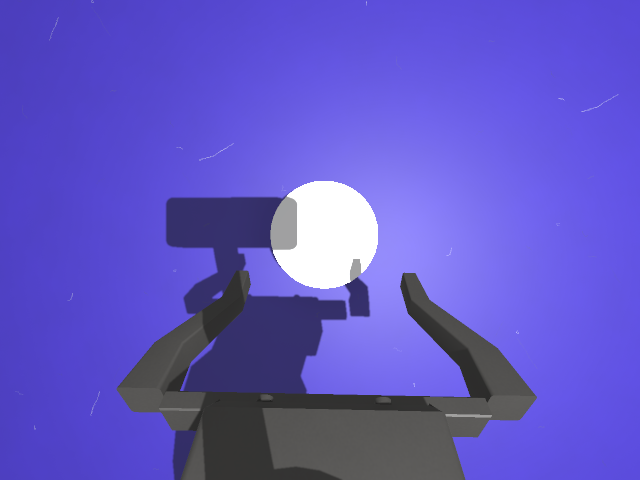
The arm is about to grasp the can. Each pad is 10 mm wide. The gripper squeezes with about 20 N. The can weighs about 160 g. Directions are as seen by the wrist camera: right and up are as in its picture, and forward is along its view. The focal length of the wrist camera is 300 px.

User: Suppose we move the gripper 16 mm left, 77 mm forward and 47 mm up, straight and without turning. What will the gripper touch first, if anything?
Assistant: Nothing
